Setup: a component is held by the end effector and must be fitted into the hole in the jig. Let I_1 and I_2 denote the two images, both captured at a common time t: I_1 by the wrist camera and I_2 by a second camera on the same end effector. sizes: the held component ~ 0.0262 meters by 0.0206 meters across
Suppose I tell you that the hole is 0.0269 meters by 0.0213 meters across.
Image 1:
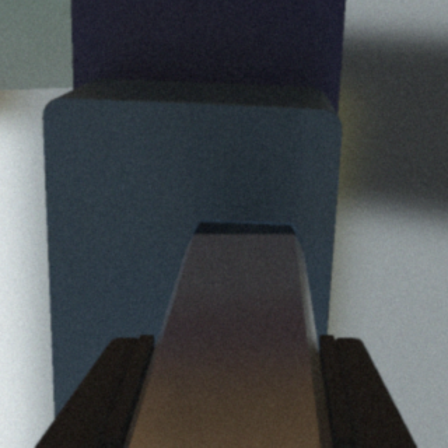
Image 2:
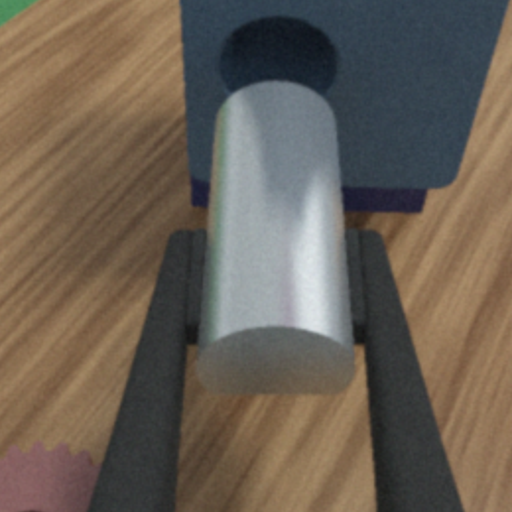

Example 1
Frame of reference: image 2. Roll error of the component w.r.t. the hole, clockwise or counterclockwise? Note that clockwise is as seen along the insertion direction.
Counterclockwise
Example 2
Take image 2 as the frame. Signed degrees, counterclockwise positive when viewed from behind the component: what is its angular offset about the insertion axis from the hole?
+2
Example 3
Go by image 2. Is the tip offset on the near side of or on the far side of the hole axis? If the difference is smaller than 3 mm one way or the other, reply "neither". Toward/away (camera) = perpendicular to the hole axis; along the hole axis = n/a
Far side
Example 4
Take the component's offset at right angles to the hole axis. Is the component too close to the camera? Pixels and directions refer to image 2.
No.
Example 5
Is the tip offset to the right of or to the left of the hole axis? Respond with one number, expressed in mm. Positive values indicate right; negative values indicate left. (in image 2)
-0.6
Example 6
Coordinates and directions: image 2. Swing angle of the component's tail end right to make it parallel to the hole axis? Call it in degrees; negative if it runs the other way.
0
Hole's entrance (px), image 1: (244, 255)
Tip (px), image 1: (244, 267)
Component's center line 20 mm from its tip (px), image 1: (240, 319)
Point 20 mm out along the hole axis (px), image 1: (241, 298)
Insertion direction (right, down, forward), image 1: [0.00, -0.20, 0.98]
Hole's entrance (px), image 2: (278, 69)
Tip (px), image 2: (275, 129)
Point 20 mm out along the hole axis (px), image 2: (278, 127)
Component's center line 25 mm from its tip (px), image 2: (275, 213)
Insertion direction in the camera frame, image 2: [0.00, -0.72, 0.69]
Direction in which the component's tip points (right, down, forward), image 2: [0.00, -0.72, 0.69]
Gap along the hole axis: 15.1 mm
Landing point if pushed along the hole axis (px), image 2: (275, 86)
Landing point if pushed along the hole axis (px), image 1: (246, 237)
